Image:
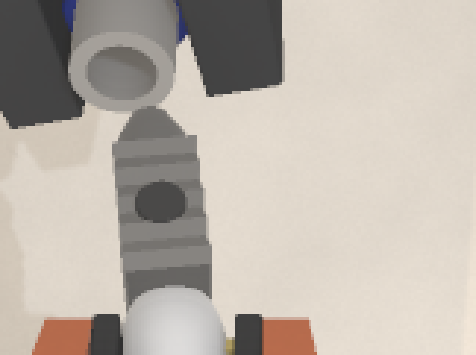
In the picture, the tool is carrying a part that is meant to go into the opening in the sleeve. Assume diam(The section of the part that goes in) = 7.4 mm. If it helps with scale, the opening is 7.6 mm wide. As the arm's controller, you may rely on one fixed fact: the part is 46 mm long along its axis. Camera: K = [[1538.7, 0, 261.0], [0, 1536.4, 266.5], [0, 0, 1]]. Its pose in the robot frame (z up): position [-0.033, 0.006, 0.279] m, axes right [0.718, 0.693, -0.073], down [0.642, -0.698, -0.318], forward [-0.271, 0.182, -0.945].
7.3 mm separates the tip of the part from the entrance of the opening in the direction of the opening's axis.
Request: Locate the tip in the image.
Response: [149, 118]
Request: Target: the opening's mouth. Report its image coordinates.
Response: [121, 73]
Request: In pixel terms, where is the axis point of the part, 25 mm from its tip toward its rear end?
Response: [171, 320]
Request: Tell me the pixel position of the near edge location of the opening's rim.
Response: [123, 46]
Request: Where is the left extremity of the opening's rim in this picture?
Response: [86, 70]
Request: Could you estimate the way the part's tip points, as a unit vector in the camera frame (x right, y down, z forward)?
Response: [-0.12, -0.81, 0.57]
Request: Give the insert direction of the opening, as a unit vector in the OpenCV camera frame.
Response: [0.00, -0.74, 0.67]
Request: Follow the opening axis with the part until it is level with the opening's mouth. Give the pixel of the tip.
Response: [152, 72]
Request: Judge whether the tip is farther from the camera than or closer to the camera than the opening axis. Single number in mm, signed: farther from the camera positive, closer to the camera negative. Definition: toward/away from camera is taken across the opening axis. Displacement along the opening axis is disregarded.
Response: -0.6
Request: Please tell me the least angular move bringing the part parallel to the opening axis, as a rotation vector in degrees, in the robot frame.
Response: [-3, -7, -6]
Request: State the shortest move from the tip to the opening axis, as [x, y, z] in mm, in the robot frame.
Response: [-2.3, -2.3, 0.1]
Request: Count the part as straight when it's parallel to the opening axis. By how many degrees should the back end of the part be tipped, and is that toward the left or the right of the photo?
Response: 8°, toward the left.
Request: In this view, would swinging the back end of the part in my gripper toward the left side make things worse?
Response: No
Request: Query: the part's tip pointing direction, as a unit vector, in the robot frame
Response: [-0.76, 0.58, -0.27]
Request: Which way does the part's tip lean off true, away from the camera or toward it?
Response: Toward
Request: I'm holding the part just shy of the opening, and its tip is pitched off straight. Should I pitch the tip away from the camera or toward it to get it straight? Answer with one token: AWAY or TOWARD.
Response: AWAY
